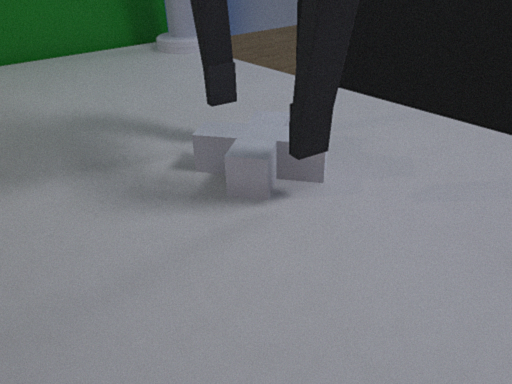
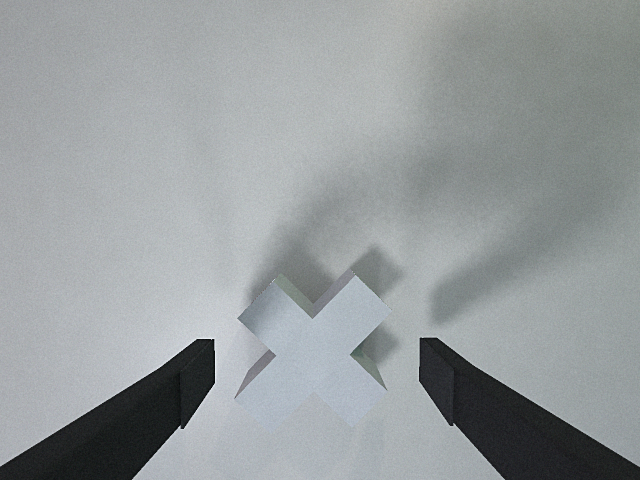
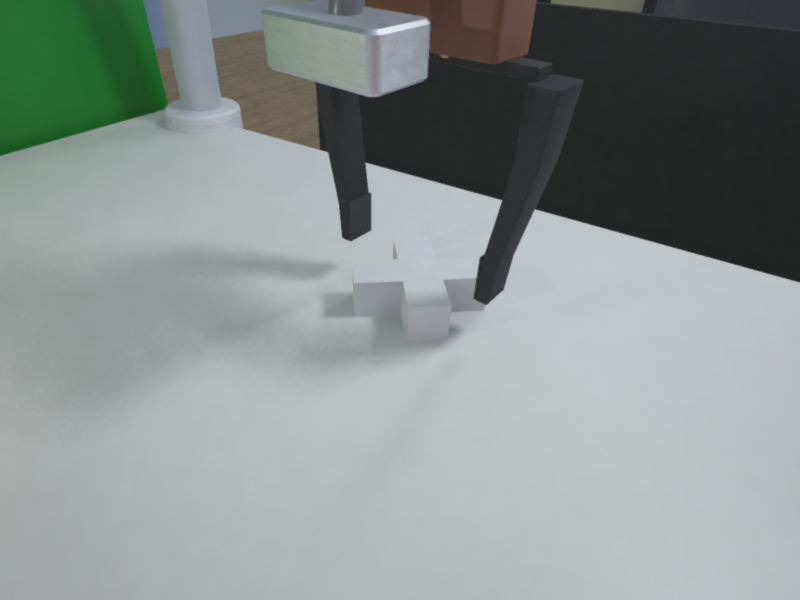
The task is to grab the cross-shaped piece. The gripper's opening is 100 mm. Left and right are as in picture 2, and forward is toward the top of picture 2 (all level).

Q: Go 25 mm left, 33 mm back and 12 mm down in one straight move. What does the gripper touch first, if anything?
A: The cross-shaped piece
